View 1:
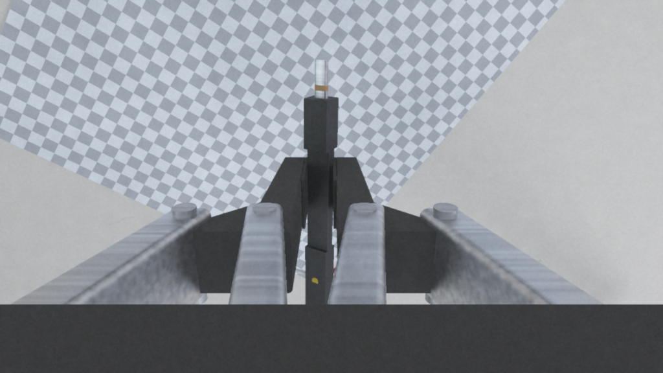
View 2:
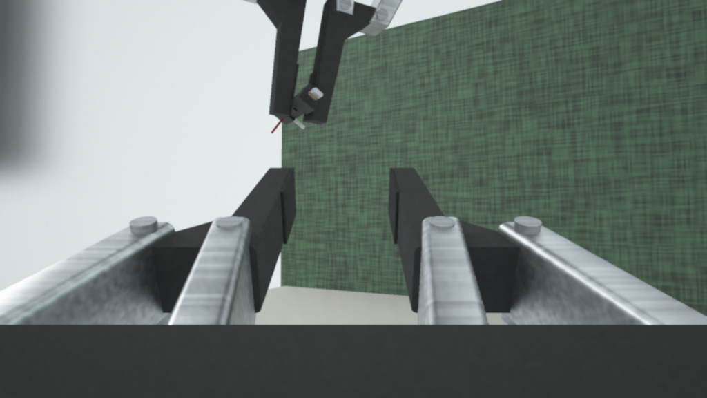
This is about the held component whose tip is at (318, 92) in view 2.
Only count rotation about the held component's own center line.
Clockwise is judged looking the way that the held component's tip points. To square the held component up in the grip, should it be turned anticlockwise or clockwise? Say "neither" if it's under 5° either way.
clockwise
